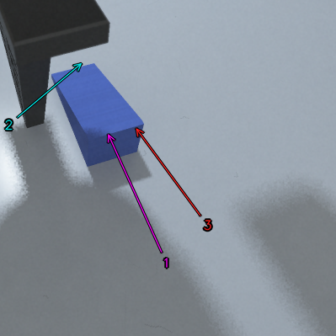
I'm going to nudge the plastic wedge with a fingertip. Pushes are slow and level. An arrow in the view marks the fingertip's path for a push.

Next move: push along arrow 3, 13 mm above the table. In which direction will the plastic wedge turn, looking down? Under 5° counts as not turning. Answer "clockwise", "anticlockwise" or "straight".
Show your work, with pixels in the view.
The push goes from (200, 215) to (136, 129).
In the view, it goes mostly up.
The center of mass is at (96, 113). Projected to the push's height, it's at (97, 106).
The push's line passes right of the center of mass.
Pushing up, right of the center of mass, turns it counterclockwise.
Answer: anticlockwise
